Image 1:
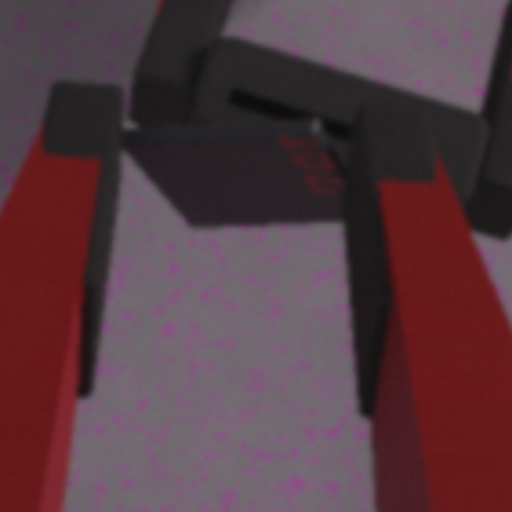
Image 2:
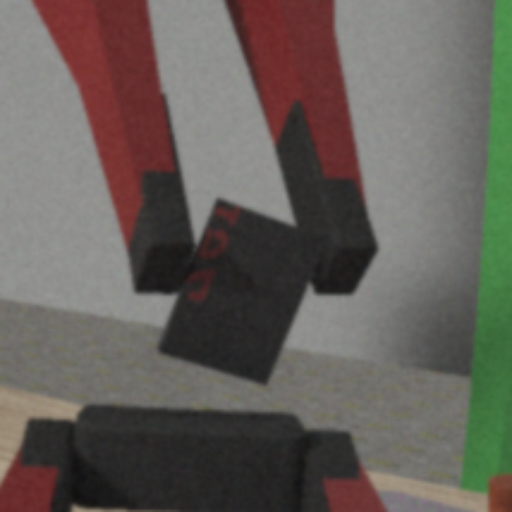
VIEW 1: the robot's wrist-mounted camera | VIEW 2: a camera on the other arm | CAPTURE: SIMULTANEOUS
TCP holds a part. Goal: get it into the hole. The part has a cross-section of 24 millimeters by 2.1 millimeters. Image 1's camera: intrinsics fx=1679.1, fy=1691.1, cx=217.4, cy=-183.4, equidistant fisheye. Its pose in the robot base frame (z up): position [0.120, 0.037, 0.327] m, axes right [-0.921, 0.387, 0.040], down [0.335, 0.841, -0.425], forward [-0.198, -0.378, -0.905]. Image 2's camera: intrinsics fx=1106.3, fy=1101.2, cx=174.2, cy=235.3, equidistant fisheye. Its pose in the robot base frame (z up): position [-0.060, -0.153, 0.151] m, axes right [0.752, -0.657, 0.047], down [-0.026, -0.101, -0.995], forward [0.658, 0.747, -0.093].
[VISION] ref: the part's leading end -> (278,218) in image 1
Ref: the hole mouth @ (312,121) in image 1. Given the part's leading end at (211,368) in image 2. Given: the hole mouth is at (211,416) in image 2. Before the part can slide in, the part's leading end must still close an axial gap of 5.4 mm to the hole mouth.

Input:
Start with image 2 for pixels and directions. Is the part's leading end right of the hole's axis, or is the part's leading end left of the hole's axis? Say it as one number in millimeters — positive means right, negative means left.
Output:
-0.4

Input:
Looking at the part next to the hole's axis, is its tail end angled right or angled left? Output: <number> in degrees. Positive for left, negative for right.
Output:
-19

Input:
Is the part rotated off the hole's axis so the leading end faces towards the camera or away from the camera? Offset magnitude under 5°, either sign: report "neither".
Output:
neither

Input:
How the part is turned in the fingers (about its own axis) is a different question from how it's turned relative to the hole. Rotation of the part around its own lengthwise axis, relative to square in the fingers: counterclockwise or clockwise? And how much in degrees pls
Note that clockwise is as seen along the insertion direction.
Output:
1° counterclockwise

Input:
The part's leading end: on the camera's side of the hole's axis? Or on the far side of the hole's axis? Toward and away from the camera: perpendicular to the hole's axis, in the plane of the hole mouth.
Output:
Far side

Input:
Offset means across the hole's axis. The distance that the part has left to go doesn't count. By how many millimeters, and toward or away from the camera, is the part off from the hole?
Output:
15.9 mm away from the camera.

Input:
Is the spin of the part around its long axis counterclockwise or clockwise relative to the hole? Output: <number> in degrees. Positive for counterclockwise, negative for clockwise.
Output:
16
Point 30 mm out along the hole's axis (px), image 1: (334,56)
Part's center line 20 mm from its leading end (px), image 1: (241,167)
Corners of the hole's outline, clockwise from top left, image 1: (231,86), (397,139), (392,156), (226,103)
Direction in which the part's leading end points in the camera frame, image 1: [0.26, 0.52, 0.81]
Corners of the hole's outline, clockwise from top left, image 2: (144,411), (277,416), (278,420), (144,415)
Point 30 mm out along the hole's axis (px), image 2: (220,254)
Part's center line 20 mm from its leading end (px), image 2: (250,275)
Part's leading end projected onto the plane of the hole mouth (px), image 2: (210,394)
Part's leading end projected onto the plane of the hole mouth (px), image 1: (275,226)

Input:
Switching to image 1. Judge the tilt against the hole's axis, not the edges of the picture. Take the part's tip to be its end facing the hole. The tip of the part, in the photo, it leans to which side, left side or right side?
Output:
right

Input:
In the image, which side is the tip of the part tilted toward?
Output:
Right

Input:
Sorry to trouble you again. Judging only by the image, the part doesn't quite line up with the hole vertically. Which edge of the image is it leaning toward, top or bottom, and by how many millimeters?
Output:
Bottom, 15.0 mm

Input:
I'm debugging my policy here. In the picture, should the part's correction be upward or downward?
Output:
Upward
